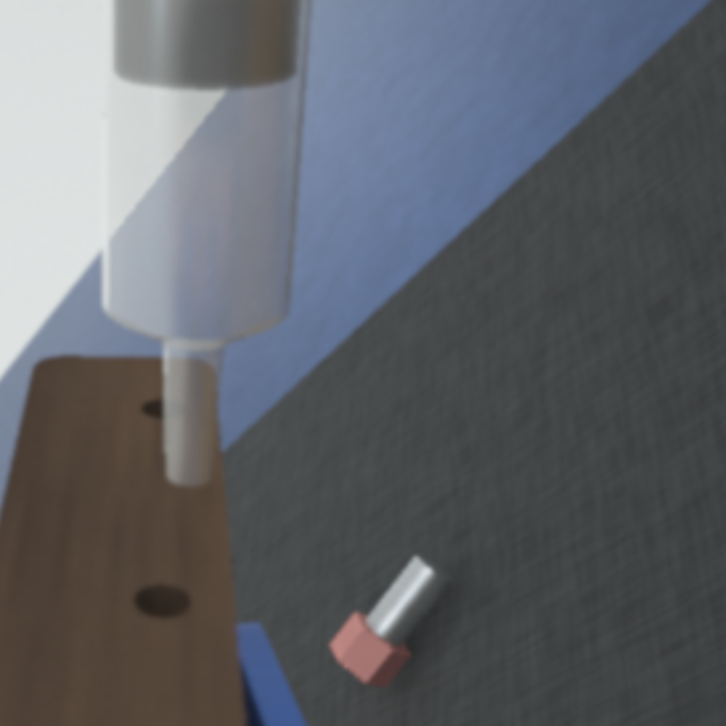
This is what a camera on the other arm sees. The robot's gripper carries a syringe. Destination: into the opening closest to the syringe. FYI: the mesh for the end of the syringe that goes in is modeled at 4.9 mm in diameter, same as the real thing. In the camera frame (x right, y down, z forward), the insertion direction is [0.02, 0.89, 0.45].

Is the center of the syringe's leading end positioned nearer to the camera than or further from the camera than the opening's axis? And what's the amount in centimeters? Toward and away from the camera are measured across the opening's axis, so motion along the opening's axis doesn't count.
further, 0.06 cm
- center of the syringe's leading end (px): (189, 474)
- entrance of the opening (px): (162, 601)
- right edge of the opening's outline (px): (191, 602)
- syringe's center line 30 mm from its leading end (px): (202, 129)
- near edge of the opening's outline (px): (161, 618)
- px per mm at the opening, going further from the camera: 6.3
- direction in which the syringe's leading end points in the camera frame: [0.02, 0.89, 0.45]
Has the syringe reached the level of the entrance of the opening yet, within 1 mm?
no
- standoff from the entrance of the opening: 1.29 cm
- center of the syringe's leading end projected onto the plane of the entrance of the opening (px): (184, 598)
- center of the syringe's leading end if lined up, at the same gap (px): (165, 477)
